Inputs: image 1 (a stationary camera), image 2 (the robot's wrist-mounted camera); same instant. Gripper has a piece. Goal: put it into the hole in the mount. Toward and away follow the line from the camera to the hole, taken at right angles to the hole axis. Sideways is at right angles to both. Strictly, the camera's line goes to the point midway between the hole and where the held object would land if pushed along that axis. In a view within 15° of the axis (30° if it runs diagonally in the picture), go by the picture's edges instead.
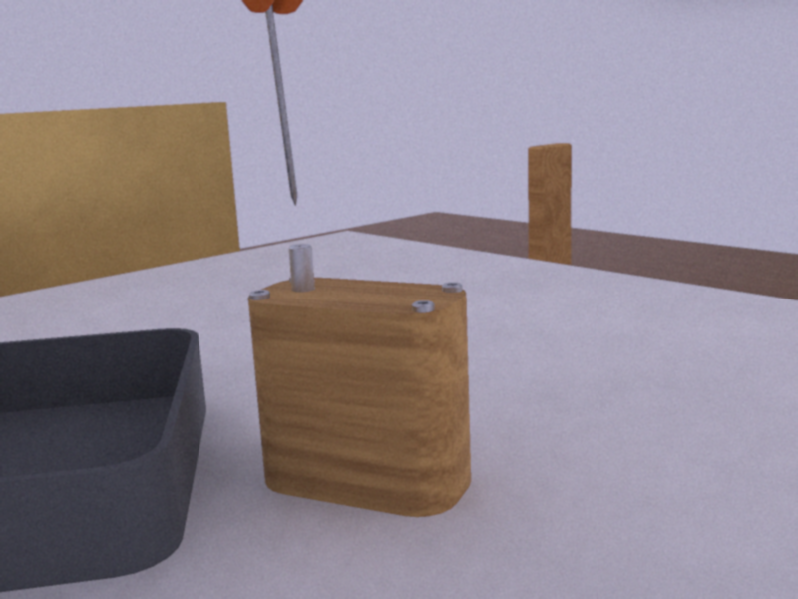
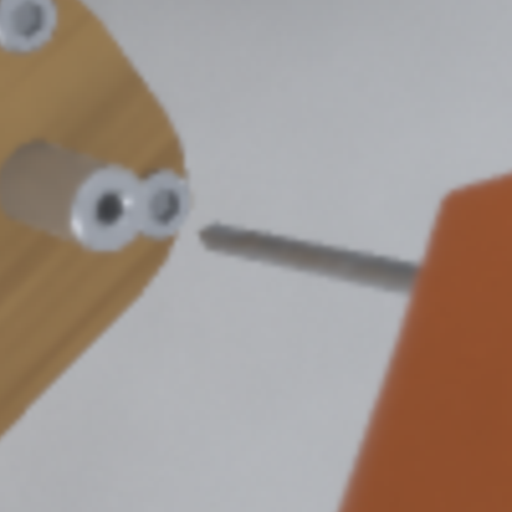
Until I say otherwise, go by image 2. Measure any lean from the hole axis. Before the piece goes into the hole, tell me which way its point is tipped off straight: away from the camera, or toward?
Away

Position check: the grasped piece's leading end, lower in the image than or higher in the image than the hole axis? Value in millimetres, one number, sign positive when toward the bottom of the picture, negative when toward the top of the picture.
-0.5

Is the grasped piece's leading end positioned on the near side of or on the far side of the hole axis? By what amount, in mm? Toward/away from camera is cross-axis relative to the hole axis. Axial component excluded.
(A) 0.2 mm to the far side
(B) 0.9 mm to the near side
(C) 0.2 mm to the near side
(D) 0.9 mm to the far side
D

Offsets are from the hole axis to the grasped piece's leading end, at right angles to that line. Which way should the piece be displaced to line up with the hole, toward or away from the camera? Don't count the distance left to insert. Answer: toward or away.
toward

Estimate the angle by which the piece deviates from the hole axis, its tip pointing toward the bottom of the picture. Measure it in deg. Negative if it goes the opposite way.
+3

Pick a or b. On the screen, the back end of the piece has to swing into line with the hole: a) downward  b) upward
a

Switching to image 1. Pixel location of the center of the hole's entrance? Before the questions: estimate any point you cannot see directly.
(300, 245)

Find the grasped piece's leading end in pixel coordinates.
(295, 205)

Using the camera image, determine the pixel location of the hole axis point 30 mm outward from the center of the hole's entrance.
(292, 138)

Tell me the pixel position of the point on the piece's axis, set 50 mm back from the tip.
(270, 22)

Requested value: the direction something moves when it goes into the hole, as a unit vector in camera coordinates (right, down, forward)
[0.04, 0.97, 0.25]

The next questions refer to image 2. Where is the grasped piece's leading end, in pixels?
(199, 234)

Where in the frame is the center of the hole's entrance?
(112, 210)

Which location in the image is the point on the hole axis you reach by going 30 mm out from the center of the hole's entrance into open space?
(329, 286)

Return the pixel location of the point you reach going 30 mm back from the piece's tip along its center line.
(363, 269)

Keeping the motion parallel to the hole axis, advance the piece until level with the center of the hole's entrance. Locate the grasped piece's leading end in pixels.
(123, 207)

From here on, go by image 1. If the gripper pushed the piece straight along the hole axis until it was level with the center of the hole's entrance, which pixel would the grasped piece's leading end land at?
(298, 244)

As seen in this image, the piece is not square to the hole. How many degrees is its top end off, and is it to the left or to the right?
3 degrees, to the left
